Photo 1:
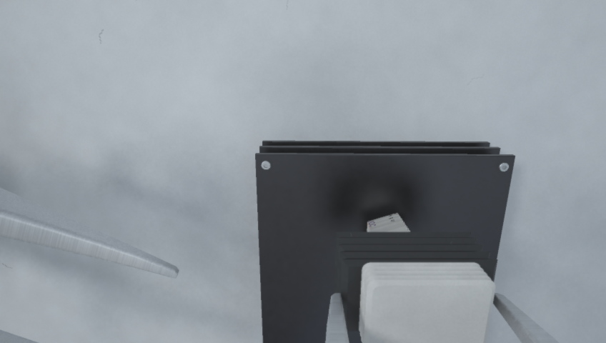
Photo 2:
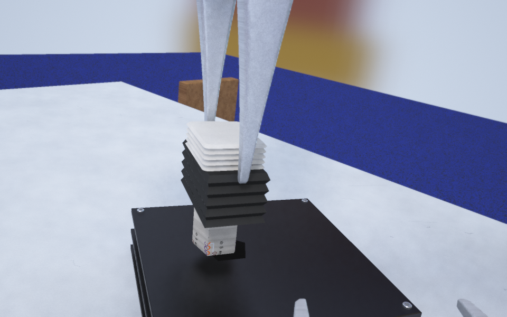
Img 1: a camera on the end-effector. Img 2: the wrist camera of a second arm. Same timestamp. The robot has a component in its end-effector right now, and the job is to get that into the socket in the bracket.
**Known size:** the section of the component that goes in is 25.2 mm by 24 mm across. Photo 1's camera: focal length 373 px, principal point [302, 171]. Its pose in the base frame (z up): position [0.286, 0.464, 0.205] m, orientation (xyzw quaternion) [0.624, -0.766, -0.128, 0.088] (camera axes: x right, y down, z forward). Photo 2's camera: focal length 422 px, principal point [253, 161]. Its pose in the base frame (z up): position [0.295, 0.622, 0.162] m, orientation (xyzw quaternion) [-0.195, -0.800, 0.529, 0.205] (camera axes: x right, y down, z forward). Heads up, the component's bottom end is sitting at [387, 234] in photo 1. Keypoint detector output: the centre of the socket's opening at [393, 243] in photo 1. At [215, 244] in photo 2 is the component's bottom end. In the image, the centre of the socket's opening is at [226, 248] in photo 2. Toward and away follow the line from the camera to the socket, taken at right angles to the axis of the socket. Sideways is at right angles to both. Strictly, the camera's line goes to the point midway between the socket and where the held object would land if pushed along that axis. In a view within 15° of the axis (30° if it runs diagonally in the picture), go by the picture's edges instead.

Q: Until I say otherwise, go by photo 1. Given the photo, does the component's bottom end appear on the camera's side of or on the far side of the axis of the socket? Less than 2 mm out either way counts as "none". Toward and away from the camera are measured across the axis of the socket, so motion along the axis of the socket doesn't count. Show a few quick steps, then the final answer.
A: Photo 1: tip at [387, 234], socket at [393, 243]
Photo 2: tip at [215, 244], socket at [226, 248]
Let g be the gap along the axis, d the offset away from photo 1's camera, and s the offset to the right in photo 1
s ≈ -1.3 mm
In photo 1 it looks -5.0 mm out along the axis: 0.51 g + 0.86 d + 0.01 s = -5.0
In photo 2 it looks 1.6 mm out along the axis: 0.84 g + 0.38 d + 0.39 s = 1.6
Solving: g = 7.0 mm, d = -10.0 mm
Answer: Camera's side
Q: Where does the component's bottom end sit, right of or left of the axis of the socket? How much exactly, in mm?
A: Left, 1.3 mm
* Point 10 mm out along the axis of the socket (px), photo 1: [397, 252]
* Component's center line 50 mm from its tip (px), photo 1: [415, 293]
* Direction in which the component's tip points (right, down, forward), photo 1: [0.00, -0.29, 0.96]
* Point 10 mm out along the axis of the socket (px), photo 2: [228, 233]
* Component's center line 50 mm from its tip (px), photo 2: [222, 161]
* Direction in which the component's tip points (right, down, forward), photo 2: [-0.10, 0.94, 0.34]
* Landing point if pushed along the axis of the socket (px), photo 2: [214, 255]
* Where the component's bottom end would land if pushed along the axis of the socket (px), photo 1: [384, 228]
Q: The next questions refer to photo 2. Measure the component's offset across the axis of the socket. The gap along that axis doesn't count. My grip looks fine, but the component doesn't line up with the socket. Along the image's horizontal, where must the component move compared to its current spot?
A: To the right of it.
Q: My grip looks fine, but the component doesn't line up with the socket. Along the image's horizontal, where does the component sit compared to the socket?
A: To the left of it.
